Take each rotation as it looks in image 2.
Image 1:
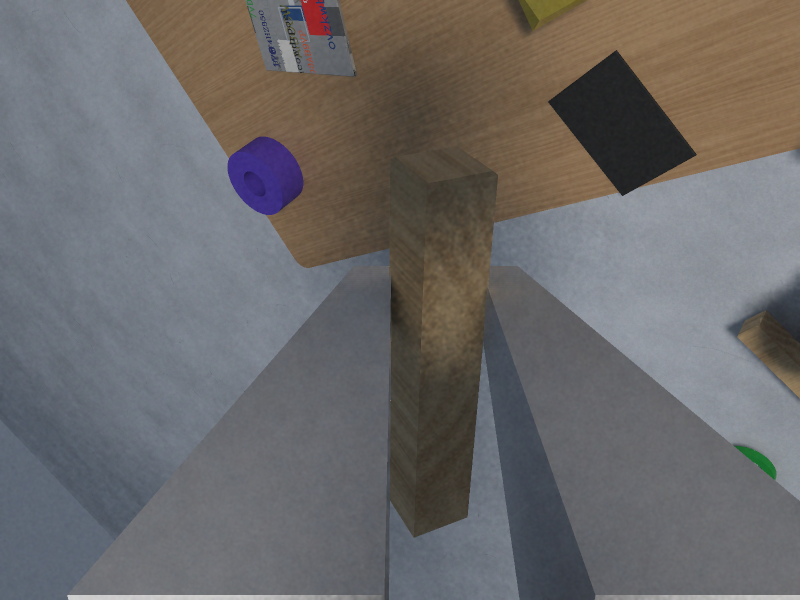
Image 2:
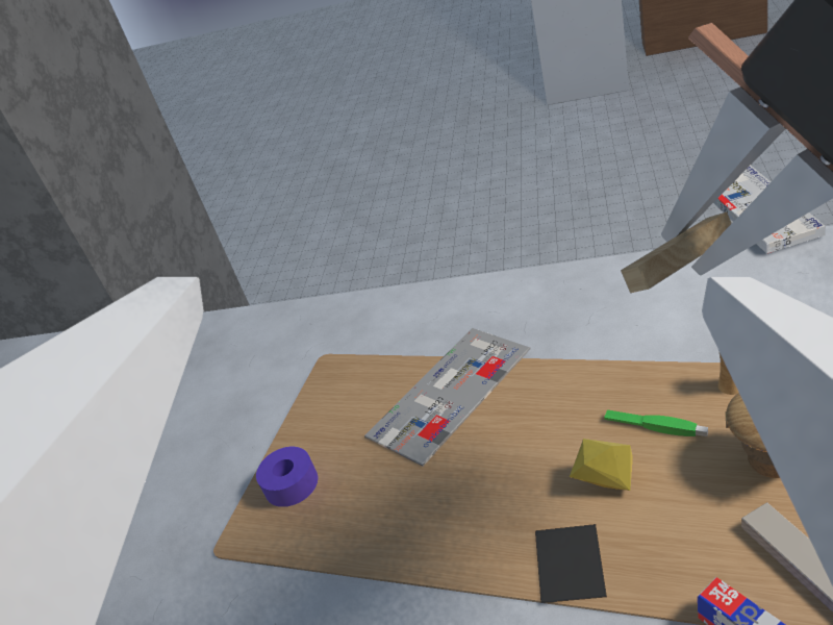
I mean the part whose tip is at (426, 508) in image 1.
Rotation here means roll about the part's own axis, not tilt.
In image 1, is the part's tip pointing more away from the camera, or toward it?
away
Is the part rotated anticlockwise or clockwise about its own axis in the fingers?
clockwise
